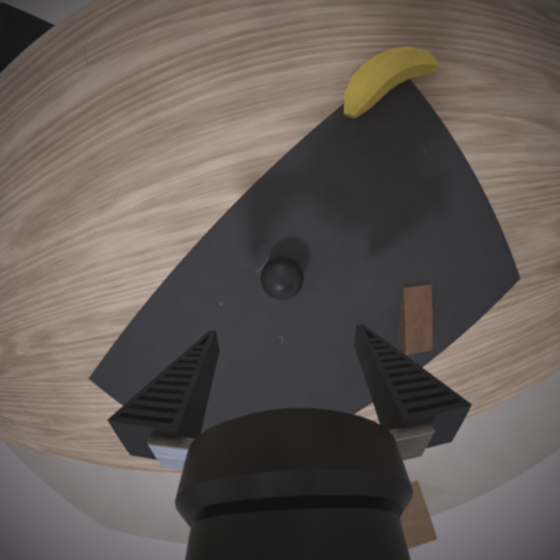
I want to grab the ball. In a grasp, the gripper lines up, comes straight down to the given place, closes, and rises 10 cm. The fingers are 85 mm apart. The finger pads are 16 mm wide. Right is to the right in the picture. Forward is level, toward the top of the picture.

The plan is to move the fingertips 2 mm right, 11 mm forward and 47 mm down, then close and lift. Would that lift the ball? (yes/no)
yes

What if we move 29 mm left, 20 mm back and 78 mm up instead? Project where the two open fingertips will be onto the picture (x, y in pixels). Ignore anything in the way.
(140, 459) and (320, 468)

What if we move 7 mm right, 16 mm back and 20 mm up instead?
(226, 382) and (369, 375)

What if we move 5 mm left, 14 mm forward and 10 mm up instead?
(203, 329) and (354, 324)

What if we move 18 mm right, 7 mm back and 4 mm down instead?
(247, 347) and (378, 339)

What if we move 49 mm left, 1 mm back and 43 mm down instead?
(167, 308) and (276, 305)

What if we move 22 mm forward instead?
(213, 309) and (359, 303)

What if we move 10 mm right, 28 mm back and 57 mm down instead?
(245, 330) and (346, 325)

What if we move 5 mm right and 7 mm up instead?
(224, 347) and (366, 341)
